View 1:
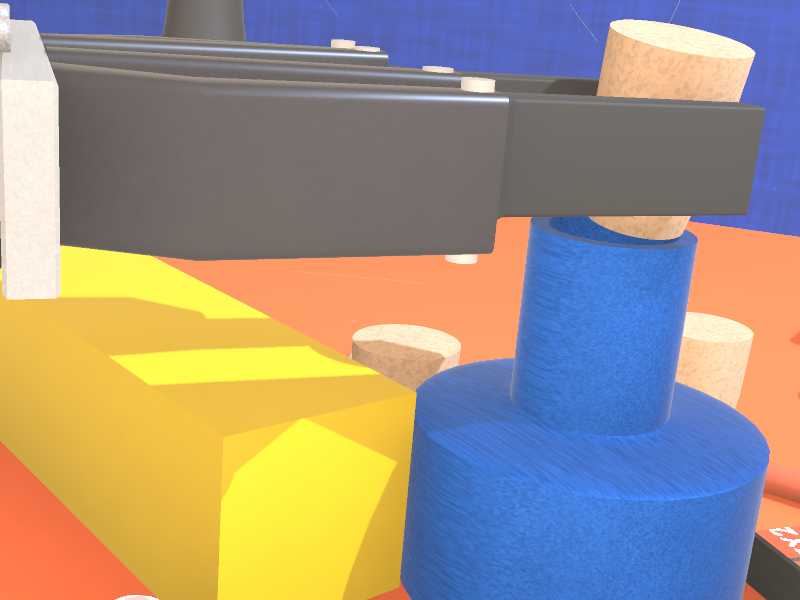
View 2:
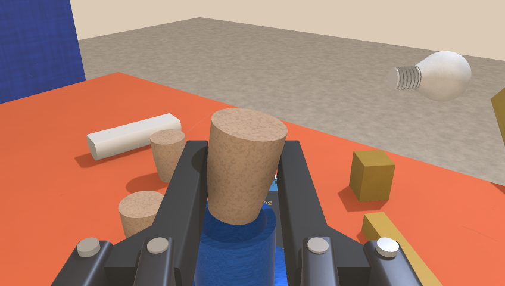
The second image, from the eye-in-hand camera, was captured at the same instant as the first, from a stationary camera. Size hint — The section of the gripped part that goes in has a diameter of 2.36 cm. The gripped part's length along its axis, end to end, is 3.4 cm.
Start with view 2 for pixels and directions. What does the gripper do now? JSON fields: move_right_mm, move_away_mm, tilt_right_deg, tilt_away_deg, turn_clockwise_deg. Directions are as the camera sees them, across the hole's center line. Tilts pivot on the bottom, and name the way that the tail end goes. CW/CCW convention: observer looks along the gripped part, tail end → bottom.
{"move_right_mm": -0.3, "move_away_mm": -4.1, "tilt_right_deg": -10, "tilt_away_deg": 0, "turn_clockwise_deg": 0}
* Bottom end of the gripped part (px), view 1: [633, 219]
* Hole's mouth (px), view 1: [613, 228]
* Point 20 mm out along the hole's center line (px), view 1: [628, 120]
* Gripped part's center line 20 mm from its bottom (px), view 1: [661, 115]
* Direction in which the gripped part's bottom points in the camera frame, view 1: [-0.15, 0.89, 0.43]
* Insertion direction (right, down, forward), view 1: [-0.08, 0.96, 0.28]
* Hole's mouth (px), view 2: [233, 219]
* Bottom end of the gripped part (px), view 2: [233, 208]
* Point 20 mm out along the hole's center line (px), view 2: [231, 170]
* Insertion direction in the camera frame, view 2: [0.00, 0.89, 0.46]
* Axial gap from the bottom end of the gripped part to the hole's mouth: 2 mm
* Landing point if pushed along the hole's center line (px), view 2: [233, 212]
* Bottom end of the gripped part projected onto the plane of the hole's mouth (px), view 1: [632, 228]
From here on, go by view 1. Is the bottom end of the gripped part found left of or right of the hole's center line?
Right
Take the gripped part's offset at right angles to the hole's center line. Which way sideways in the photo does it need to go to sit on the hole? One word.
left
